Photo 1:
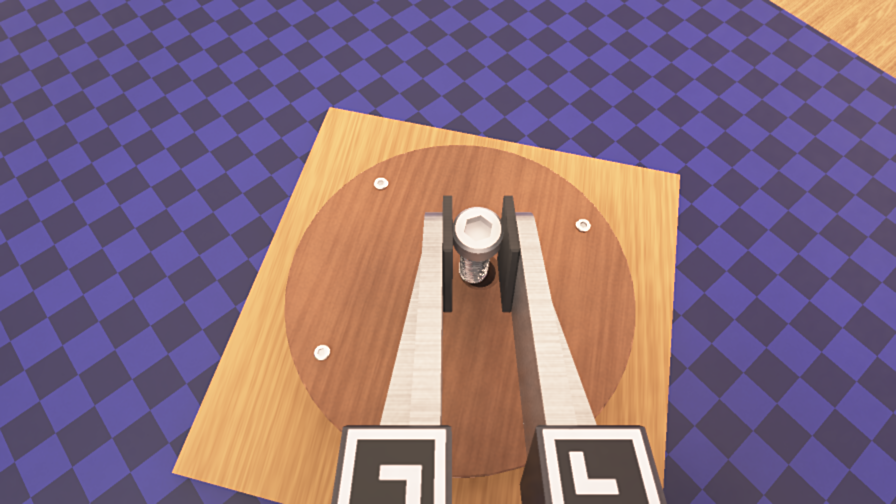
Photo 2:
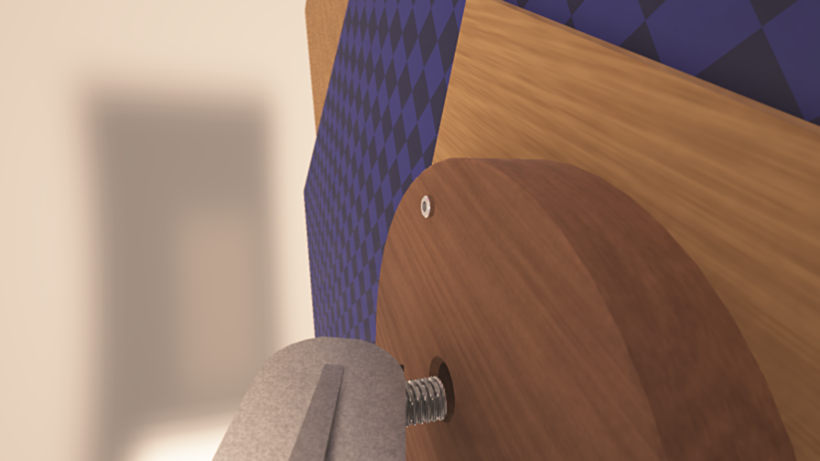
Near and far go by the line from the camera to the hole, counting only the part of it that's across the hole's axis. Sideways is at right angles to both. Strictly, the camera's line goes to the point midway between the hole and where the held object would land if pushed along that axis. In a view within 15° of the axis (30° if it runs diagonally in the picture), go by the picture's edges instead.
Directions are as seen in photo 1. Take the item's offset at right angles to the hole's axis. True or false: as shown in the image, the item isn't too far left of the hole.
False
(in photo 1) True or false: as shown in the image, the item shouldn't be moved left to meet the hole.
True
